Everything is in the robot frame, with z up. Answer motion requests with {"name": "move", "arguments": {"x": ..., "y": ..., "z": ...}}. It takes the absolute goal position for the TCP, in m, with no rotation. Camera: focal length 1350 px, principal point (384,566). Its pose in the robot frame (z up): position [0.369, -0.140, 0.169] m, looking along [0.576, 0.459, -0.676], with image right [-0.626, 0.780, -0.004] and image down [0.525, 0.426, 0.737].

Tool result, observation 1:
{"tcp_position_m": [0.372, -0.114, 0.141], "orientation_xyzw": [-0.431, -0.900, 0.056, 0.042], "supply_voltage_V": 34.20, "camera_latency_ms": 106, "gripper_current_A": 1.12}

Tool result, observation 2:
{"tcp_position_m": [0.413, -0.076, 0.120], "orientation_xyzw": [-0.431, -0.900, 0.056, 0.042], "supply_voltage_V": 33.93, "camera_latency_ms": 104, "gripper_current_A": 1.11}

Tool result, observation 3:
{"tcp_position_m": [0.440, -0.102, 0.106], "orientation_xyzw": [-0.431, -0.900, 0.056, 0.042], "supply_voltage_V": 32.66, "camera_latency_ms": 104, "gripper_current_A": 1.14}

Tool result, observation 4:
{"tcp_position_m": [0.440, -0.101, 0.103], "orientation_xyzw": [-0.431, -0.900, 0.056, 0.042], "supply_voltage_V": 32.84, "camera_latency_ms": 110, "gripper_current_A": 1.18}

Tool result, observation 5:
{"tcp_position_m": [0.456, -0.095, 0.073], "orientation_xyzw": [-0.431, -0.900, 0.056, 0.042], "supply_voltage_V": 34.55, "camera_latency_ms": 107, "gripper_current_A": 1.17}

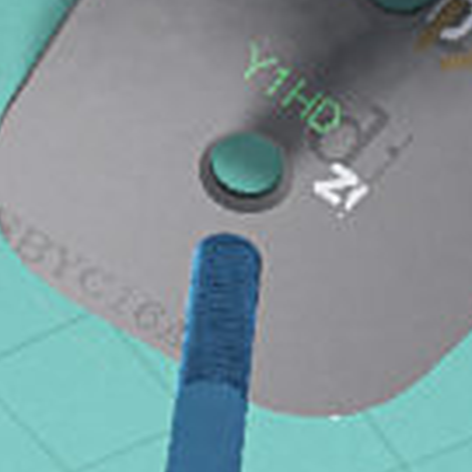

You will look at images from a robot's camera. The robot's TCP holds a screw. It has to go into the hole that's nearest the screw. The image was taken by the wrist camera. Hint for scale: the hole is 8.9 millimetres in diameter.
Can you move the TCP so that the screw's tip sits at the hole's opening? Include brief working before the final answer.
Now at [0.456, -0.095, 0.073]
Move by [-0.004, -0.001, -0.012]
x: 0.456 - 0.004 = 0.452
y: -0.095 - 0.001 = -0.096
z: 0.073 - 0.012 = 0.061
So: {"name": "move", "arguments": {"x": 0.452, "y": -0.096, "z": 0.061}}
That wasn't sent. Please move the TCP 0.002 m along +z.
{"name": "move", "arguments": {"x": 0.456, "y": -0.095, "z": 0.075}}
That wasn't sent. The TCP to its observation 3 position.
{"name": "move", "arguments": {"x": 0.440, "y": -0.102, "z": 0.106}}
